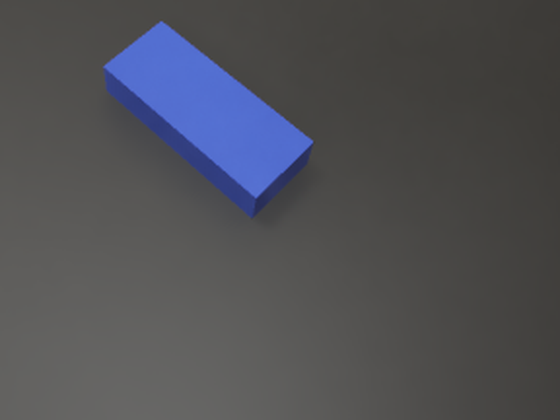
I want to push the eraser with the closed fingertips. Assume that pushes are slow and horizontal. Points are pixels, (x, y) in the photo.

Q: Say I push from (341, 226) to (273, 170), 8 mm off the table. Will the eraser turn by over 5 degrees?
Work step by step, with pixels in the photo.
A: In the photo, it goes mostly left.
The center of mass is at (204, 115).
The push's line passes through the center of mass.
Pushing left, through the center of mass, slides it with almost no turn.
Answer: No.
